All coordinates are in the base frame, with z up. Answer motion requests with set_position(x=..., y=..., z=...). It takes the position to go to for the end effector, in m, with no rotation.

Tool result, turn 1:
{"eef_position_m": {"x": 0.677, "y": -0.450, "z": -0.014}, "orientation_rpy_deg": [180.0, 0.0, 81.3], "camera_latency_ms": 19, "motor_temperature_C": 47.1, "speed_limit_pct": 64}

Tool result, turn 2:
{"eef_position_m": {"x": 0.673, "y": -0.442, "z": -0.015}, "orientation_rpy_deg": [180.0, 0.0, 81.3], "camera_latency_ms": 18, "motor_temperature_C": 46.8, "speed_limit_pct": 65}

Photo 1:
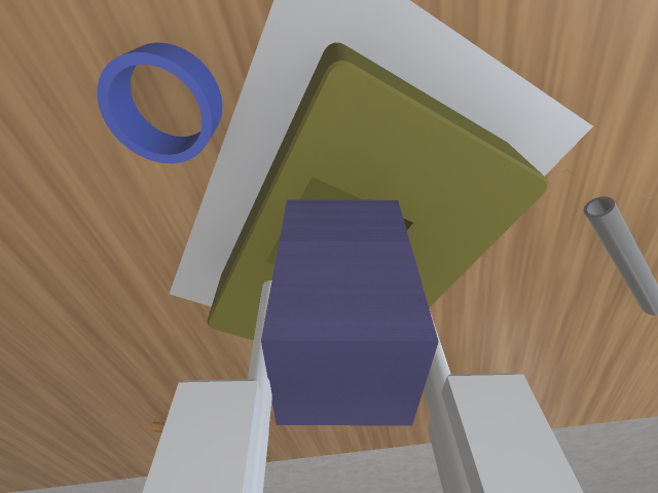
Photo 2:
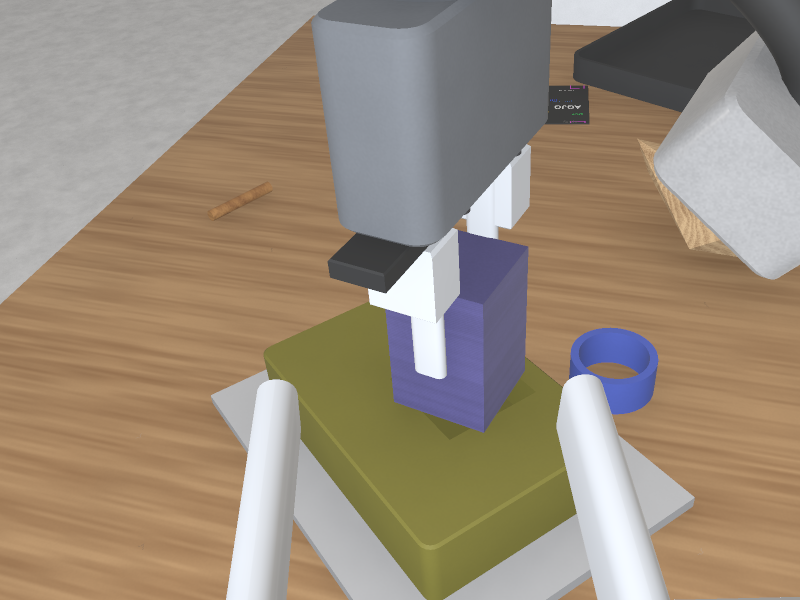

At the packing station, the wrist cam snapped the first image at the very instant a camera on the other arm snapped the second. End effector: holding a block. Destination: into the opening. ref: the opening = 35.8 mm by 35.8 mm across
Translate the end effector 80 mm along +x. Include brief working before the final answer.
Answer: Now at {"x": 0.673, "y": -0.442, "z": -0.015}
Move by {"x": 0.080, "y": 0.000, "z": 0.000}
x: 0.673 + 0.080 = 0.753
y: -0.442 + 0.000 = -0.442
z: -0.015 + 0.000 = -0.015
=> set_position(x=0.753, y=-0.442, z=-0.015)

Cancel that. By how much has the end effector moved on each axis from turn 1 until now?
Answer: {"x": -0.004, "y": 0.008, "z": -0.001}

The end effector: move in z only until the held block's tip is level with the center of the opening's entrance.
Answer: set_position(x=0.673, y=-0.442, z=-0.016)
